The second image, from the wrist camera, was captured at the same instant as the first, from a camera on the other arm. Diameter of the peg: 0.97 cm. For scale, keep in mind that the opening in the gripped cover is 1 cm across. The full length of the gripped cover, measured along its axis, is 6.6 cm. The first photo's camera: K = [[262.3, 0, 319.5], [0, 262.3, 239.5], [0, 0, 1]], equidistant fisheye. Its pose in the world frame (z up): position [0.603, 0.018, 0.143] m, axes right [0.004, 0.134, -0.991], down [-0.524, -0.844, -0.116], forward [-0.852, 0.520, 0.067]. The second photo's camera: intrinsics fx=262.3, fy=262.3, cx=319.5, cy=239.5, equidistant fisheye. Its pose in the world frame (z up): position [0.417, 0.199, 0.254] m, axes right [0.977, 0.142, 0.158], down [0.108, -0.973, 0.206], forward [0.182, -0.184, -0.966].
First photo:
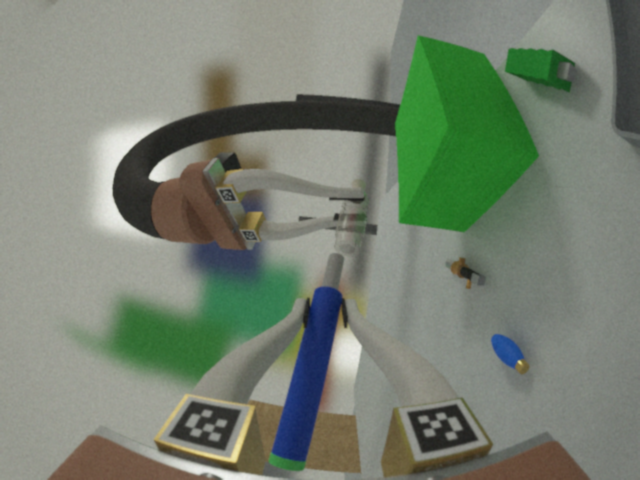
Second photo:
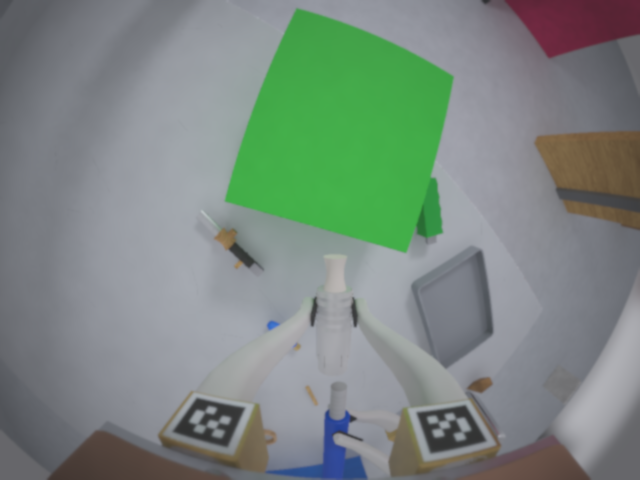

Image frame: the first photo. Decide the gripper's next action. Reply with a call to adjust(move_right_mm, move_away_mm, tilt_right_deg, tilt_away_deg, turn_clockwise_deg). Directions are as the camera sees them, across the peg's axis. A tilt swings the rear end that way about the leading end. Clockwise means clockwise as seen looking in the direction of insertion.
adjust(-5.2, -2.9, 0, 0, 0)
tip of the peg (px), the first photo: (336, 257)
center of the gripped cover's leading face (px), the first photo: (347, 248)
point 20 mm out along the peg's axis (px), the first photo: (341, 233)
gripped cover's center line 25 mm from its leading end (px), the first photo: (352, 220)
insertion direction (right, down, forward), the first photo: [-0.21, 0.76, -0.61]
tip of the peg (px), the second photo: (338, 386)
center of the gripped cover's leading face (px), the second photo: (332, 368)
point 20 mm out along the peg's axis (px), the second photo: (340, 358)
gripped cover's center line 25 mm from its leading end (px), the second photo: (333, 331)
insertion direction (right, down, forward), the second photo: [-0.01, 0.99, 0.13]
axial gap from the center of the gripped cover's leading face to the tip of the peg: 10 mm
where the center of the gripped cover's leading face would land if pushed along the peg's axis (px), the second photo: (331, 381)
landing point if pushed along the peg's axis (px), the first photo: (344, 262)
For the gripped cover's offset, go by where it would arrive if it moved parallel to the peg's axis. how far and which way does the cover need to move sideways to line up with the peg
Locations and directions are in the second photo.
4 mm right
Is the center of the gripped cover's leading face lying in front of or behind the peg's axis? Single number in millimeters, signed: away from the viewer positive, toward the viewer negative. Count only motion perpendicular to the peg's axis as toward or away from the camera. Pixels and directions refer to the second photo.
4
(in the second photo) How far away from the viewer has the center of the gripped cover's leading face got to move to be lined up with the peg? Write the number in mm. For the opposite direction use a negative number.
-4
